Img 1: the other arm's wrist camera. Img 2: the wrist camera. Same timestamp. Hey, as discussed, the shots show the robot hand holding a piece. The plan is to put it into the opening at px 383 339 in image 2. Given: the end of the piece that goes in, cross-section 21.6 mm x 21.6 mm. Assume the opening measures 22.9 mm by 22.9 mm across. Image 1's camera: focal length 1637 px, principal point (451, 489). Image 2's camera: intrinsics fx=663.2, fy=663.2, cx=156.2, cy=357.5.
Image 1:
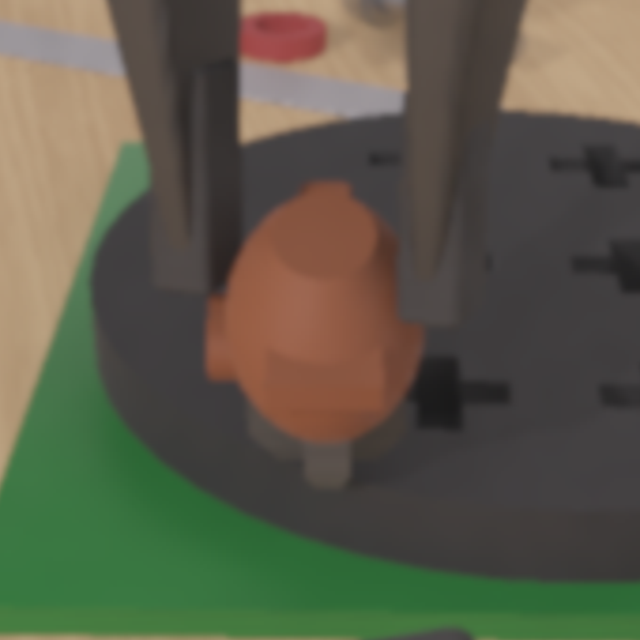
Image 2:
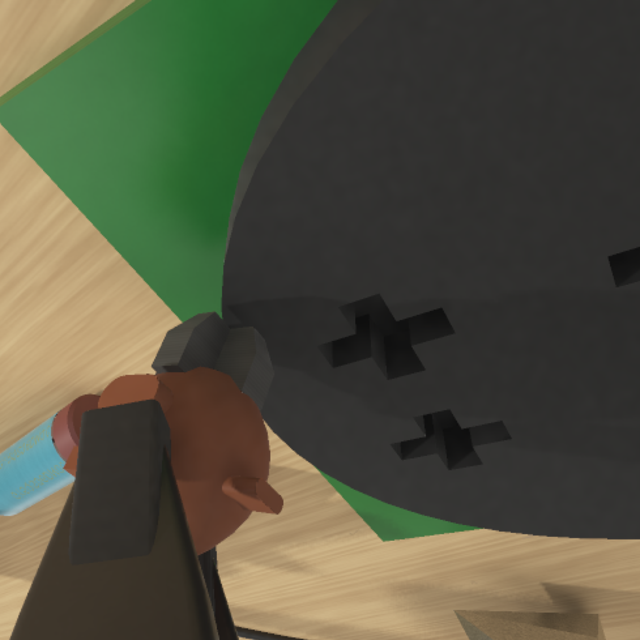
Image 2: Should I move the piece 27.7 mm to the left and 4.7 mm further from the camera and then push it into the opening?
No. That move goes the wrong way. Swing the piece's back end 15° to the right and 7° nearer to the camera, pivoting on its tip. Move the piece 27.7 mm to the right and 4.7 mm further from the camera. Then slide it straight in.
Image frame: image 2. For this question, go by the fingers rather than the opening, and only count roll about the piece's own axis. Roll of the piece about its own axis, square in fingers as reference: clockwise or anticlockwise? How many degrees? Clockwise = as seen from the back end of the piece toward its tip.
Anticlockwise, 20°
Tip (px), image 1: (328, 449)
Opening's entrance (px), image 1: (438, 391)
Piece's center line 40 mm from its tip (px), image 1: (323, 236)
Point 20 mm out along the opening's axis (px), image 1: (443, 275)
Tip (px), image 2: (227, 336)
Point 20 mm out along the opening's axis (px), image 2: (392, 432)
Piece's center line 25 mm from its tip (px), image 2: (177, 456)
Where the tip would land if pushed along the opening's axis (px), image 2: (229, 323)
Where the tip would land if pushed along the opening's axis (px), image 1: (328, 468)
